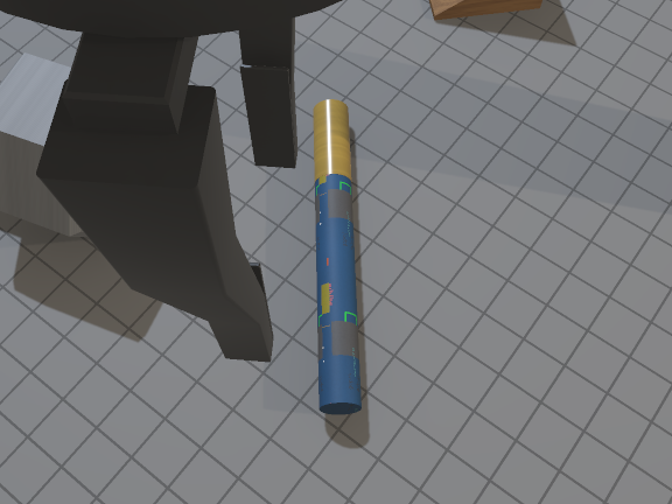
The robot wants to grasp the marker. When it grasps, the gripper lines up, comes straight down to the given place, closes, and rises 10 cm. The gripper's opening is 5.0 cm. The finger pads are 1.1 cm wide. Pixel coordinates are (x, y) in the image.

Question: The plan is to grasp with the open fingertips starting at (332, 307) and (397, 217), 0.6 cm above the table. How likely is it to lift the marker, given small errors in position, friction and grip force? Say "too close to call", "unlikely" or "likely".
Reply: unlikely
